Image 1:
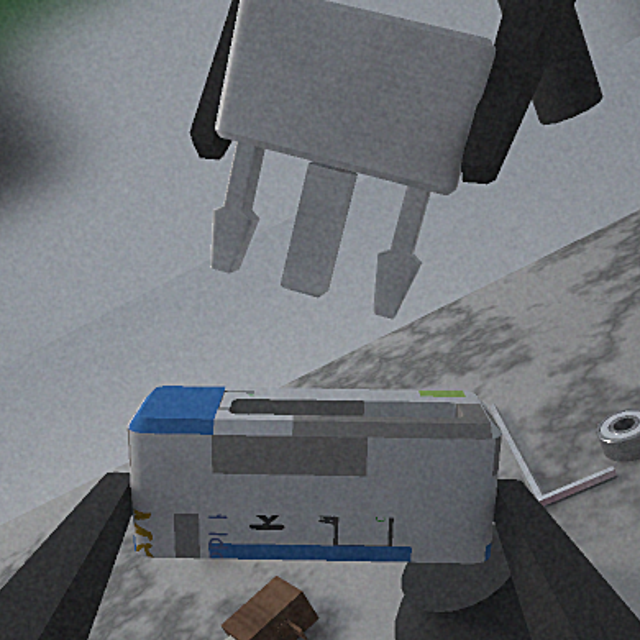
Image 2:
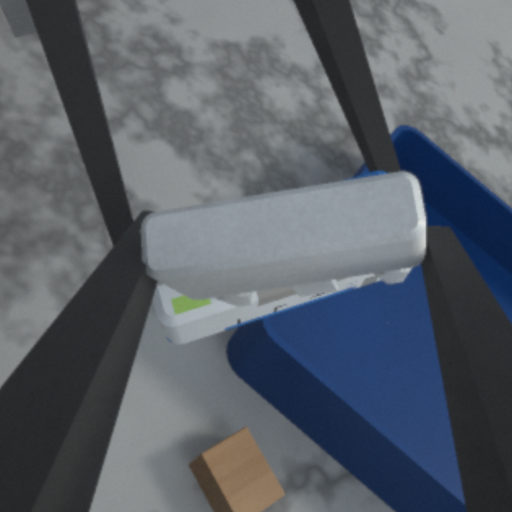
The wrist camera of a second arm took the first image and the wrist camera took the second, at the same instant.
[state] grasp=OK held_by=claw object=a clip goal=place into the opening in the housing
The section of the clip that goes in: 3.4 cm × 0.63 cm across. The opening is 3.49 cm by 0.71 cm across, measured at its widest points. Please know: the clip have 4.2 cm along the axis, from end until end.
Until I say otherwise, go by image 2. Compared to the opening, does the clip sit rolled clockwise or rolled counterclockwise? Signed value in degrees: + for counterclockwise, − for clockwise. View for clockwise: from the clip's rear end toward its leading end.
-11
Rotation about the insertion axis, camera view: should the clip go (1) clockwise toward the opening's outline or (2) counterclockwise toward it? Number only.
2
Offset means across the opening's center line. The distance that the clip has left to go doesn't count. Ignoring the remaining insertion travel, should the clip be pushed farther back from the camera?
Yes.
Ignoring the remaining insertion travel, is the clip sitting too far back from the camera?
No.
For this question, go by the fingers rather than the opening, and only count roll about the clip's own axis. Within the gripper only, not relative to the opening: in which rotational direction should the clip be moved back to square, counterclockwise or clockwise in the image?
Clockwise
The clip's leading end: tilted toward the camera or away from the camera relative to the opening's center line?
away
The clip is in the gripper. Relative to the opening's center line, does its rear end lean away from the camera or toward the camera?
toward
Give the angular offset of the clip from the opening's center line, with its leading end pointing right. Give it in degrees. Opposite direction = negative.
+11
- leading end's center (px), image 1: (304, 290)
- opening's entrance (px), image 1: (345, 408)
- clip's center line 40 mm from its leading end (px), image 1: (367, 29)
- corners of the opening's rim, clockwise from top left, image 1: (232, 398), (457, 402), (464, 418), (227, 413)
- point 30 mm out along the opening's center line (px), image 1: (351, 205)
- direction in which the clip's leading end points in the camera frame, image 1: [-0.24, 0.93, 0.30]
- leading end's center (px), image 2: (316, 277)
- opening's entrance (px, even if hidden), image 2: (256, 240)
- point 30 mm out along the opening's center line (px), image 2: (259, 189)
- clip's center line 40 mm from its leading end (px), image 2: (281, 226)
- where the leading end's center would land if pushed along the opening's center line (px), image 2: (310, 296)
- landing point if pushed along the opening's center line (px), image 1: (302, 379)
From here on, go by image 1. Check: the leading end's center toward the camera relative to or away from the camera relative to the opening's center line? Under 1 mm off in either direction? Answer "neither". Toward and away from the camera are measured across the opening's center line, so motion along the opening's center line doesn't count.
away
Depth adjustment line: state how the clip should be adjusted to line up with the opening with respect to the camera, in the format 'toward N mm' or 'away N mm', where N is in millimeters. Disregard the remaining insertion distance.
toward 13.9 mm
